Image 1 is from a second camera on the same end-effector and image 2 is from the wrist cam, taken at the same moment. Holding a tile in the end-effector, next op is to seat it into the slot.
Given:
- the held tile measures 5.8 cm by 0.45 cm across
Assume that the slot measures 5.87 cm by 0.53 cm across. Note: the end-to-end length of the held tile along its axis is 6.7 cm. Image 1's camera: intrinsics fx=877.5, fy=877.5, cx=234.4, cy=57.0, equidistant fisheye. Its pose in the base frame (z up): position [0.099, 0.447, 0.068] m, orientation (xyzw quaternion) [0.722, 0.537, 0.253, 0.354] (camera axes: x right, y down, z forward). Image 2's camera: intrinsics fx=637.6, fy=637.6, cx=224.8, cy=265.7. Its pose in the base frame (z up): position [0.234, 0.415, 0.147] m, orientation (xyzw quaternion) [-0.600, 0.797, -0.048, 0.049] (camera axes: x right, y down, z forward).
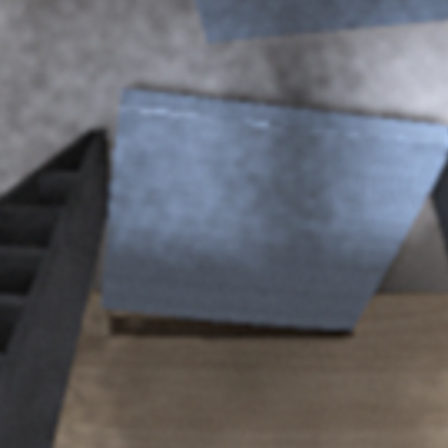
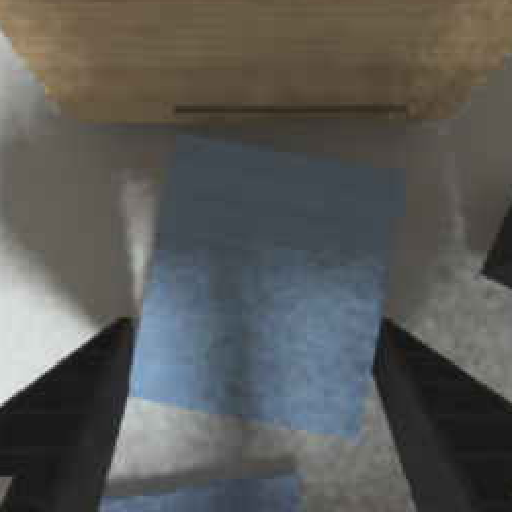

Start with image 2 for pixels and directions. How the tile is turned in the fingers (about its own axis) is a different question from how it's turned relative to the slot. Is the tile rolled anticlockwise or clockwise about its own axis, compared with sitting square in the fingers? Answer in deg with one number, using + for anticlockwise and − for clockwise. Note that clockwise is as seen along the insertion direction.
+1

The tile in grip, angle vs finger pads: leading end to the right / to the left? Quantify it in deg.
10° right

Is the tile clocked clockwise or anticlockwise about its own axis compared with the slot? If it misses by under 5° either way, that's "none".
none

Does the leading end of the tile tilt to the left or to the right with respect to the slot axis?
Right

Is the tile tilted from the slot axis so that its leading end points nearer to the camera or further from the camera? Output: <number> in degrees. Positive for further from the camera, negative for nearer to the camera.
-7

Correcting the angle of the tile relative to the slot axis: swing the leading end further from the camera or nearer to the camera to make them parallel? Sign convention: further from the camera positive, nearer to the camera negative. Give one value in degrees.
+7
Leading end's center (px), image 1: (229, 312)
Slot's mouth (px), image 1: (229, 326)
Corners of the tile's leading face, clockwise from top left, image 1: (102, 291), (351, 313), (352, 330), (100, 308)
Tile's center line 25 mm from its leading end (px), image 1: (248, 253)
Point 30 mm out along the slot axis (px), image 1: (226, 276)
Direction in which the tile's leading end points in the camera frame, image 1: [-0.16, 0.71, 0.68]
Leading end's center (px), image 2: (289, 152)
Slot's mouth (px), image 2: (289, 111)
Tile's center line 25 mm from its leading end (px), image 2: (271, 251)
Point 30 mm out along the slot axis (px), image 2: (290, 228)
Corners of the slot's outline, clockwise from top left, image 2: (172, 107), (409, 106), (404, 114), (174, 115)
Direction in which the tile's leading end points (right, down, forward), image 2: [0.18, -0.98, -0.01]
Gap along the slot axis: 11 mm
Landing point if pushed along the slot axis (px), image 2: (289, 110)
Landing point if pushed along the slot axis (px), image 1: (230, 329)
